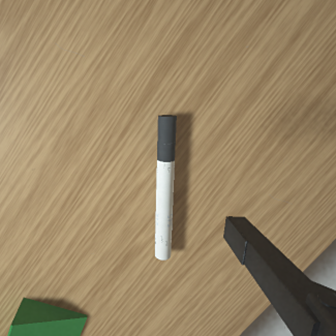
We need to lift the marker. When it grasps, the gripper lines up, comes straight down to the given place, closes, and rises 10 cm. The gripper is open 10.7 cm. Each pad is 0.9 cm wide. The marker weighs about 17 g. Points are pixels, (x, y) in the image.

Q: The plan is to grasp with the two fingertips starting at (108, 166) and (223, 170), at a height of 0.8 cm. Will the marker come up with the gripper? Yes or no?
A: Yes
